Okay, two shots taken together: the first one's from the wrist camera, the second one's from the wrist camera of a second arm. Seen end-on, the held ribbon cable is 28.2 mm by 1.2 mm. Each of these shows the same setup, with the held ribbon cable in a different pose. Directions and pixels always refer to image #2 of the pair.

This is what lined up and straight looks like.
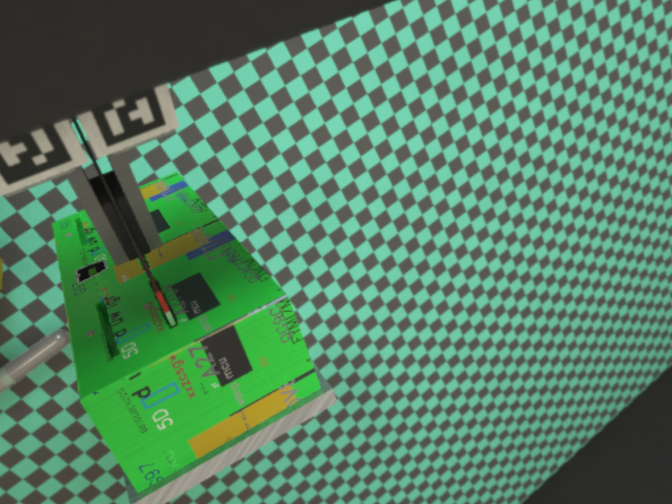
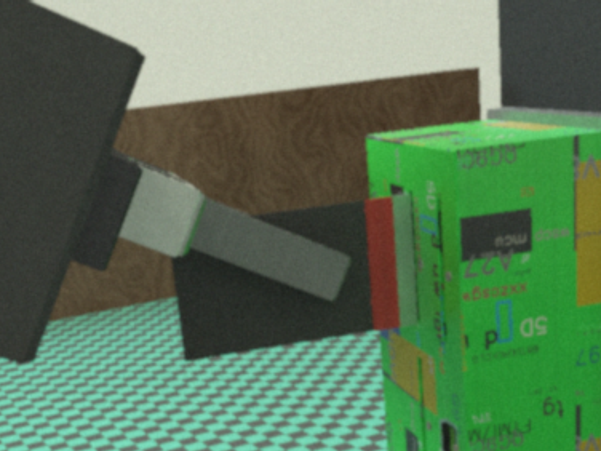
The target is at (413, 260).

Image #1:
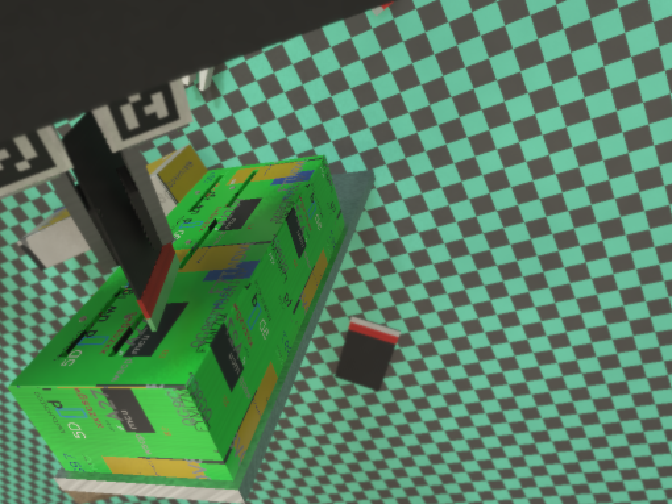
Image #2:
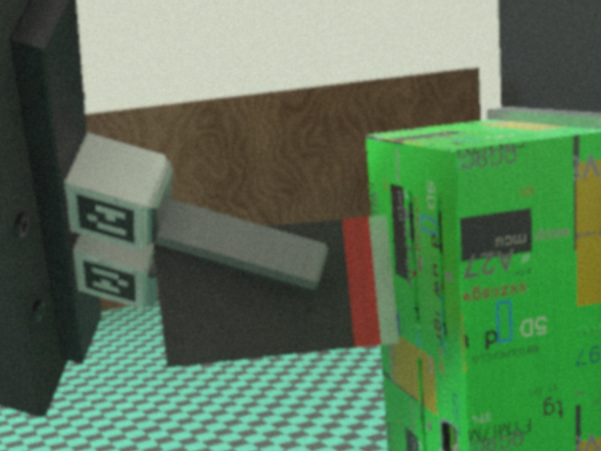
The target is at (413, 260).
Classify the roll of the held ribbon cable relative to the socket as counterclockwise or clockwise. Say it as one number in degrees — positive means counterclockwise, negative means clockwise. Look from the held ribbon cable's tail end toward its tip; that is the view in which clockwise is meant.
15
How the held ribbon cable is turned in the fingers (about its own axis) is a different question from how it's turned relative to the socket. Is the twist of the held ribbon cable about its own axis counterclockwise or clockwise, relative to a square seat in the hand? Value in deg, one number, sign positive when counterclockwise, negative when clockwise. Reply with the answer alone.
-27
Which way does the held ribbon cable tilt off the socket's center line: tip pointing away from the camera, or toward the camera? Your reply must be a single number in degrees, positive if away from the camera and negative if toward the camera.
-2
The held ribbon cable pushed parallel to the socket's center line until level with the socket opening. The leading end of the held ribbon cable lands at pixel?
(404, 277)

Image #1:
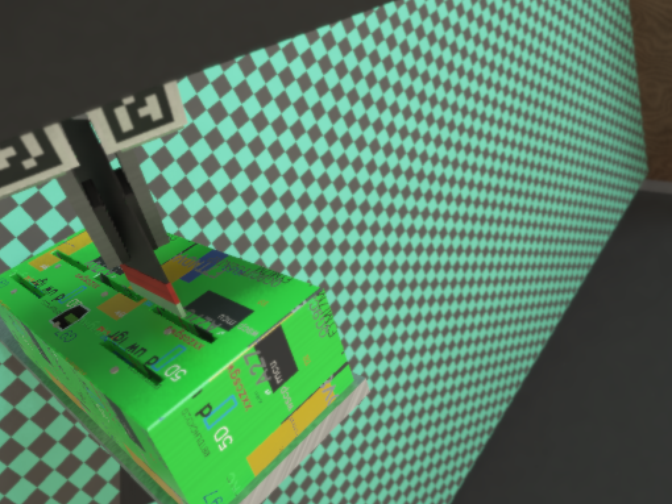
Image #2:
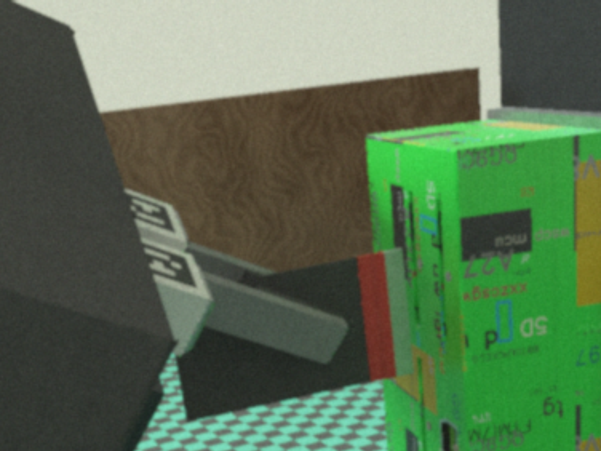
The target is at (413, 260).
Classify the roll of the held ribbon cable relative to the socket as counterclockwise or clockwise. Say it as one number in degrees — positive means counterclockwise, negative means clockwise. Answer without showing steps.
-1
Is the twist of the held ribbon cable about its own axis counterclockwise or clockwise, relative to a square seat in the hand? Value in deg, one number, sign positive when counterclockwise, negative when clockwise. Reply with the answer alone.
17
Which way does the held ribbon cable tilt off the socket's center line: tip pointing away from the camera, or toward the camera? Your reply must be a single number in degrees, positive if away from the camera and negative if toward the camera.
-1
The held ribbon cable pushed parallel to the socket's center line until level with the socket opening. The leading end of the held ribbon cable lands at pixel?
(415, 310)
